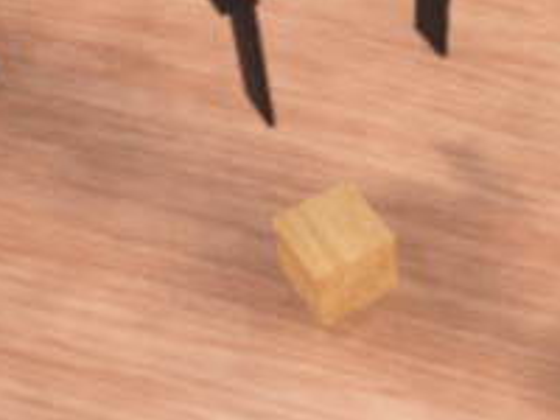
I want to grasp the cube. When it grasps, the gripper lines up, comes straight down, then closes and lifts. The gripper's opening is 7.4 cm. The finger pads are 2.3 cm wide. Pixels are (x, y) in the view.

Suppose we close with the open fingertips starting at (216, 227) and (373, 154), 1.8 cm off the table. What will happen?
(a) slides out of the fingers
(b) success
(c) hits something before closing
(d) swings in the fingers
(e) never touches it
e
